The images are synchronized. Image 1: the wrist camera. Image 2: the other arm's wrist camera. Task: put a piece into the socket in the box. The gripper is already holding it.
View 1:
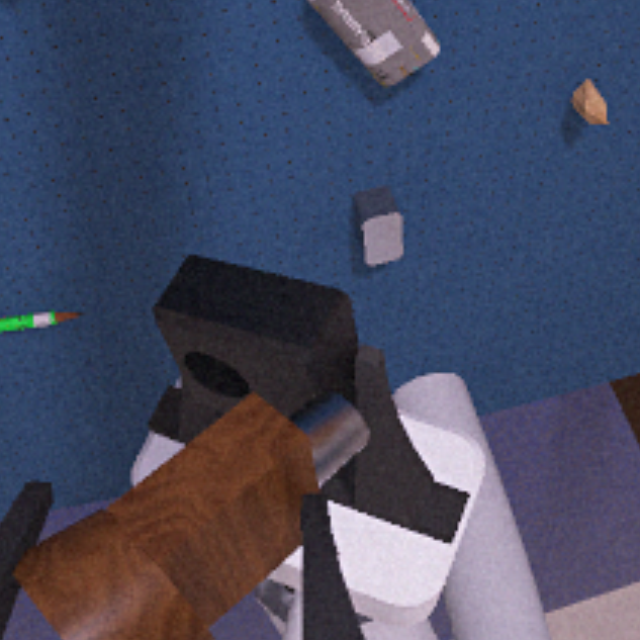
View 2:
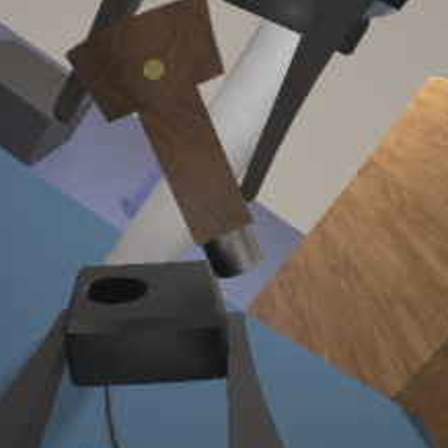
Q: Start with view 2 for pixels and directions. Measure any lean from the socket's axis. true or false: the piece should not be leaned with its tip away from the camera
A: false

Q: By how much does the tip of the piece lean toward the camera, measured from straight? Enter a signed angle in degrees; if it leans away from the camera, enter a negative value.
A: 4.6°

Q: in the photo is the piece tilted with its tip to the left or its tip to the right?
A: right

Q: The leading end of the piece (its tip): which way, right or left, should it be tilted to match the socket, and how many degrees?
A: Left, 21.2°

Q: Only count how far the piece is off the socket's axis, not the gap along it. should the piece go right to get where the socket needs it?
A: no

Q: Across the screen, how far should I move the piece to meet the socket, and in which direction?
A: 29.6 mm to the left

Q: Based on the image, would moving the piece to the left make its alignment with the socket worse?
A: No

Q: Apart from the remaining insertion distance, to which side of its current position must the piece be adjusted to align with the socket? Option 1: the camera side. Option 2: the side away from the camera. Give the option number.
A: 1

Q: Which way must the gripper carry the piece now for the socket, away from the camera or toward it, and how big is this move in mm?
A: Toward the camera, 5.1 mm.

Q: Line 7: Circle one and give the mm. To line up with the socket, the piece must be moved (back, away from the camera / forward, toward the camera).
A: Forward, toward the camera, 5.1 mm
